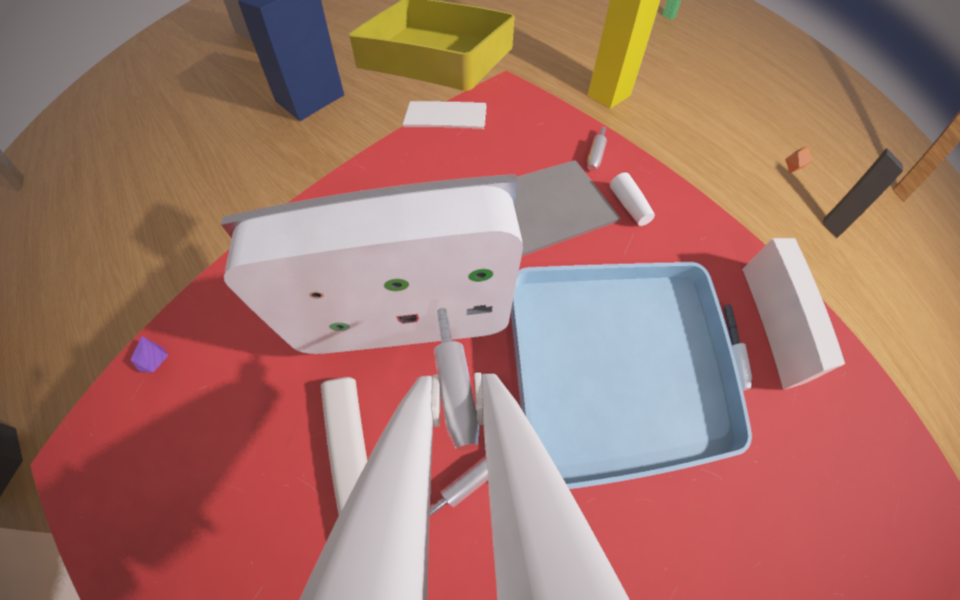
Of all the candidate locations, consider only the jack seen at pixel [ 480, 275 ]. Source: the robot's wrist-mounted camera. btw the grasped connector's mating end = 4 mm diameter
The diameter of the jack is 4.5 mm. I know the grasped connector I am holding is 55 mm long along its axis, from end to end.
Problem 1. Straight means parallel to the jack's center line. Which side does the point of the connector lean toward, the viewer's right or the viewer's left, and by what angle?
The viewer's left, 4°
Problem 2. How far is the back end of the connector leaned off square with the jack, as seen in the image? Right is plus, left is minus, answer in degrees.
4°
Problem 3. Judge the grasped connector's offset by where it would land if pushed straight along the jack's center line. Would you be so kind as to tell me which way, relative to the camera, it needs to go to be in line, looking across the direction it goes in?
Toward the camera
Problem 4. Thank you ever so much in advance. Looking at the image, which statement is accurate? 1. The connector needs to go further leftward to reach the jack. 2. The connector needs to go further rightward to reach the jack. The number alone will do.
2
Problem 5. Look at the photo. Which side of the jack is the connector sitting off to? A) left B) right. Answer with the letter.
A
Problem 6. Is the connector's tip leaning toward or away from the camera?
It's leaning away from the camera.
